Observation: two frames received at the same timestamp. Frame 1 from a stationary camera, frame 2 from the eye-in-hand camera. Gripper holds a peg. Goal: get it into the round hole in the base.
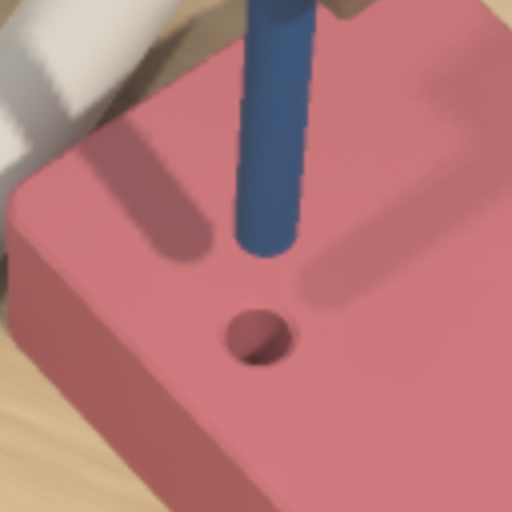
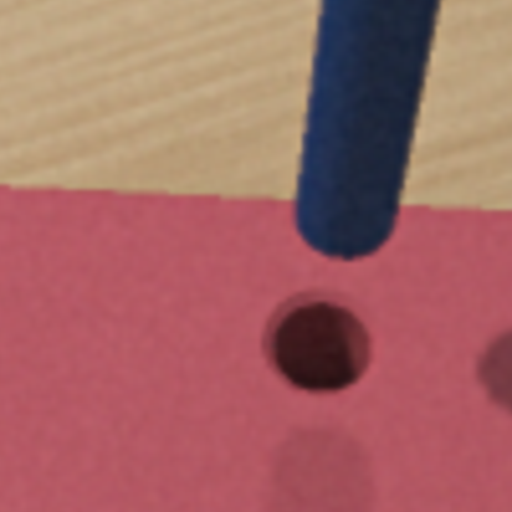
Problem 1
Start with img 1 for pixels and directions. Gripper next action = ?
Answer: It's lined up and straight, so slide it straight in.
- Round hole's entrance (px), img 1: [258, 332]
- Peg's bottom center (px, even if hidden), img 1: [265, 233]
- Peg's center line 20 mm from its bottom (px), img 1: [273, 122]
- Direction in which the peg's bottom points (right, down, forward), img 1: [-0.03, 0.45, 0.89]
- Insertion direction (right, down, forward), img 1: [-0.03, 0.45, 0.89]
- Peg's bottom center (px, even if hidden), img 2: [344, 218]
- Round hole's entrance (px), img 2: [323, 343]
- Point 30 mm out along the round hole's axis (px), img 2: [358, 137]
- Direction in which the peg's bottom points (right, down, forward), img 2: [0.09, 0.39, 0.92]
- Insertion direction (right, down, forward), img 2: [0.09, 0.39, 0.92]
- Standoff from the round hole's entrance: 19.1 mm
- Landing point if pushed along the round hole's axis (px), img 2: [323, 342]
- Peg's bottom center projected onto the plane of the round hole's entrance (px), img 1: [258, 333]
